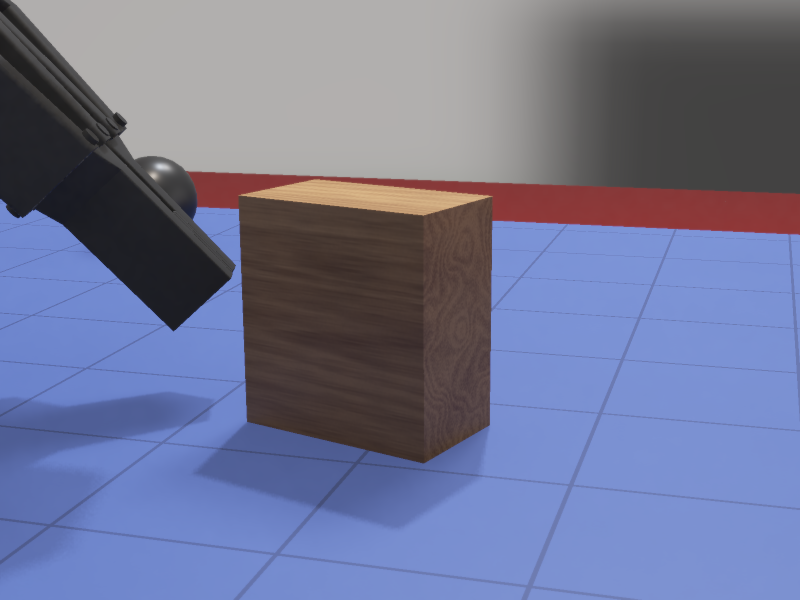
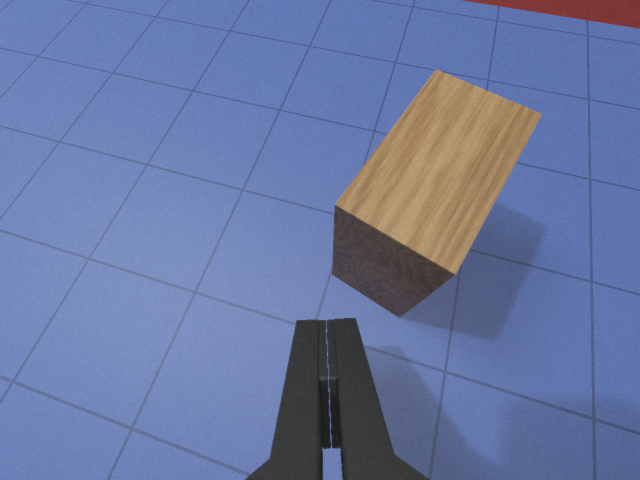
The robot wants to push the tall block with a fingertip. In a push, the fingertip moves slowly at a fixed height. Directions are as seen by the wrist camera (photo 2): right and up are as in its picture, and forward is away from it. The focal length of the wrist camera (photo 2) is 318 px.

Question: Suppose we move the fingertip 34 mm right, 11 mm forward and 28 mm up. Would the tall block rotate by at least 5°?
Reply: Yes.
